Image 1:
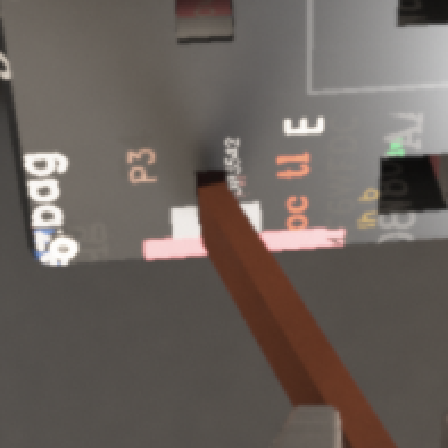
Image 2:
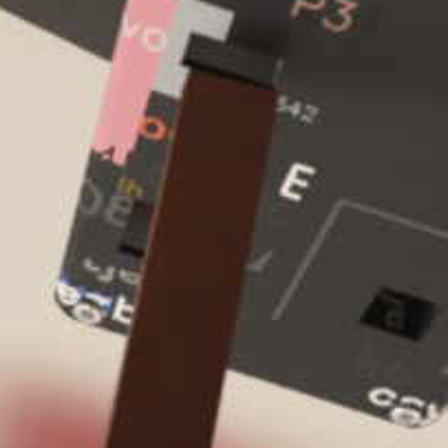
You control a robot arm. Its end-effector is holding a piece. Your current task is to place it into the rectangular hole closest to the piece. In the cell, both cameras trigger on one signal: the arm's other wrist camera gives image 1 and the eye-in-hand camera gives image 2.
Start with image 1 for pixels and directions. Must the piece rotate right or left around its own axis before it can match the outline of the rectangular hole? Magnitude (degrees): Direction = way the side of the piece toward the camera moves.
0 degrees
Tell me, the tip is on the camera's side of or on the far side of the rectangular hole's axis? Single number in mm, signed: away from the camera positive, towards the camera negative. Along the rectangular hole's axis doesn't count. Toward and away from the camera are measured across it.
-0.6
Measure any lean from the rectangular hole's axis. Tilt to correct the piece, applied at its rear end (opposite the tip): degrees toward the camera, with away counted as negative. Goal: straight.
-4°
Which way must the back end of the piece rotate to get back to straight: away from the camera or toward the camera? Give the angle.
Away from the camera, 4°
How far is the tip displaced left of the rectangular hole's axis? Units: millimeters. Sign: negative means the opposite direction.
0.2
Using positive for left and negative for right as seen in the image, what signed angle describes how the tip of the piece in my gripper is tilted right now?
16°
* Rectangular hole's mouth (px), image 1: [212, 197]
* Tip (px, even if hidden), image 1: [212, 211]
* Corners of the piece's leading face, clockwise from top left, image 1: [199, 188], [221, 183], [224, 233], [202, 238]
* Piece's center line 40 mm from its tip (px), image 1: [324, 397]
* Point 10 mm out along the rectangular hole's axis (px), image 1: [216, 242]
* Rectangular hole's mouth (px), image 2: [231, 63]
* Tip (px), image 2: [230, 88]
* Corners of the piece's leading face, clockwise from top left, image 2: [192, 68], [275, 90], [267, 106], [186, 85]
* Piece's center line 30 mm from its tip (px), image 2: [174, 361]
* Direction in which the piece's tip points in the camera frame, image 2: [0.21, -0.93, 0.29]
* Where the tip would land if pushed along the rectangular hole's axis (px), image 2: [237, 63]
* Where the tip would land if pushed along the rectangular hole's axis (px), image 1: [210, 194]
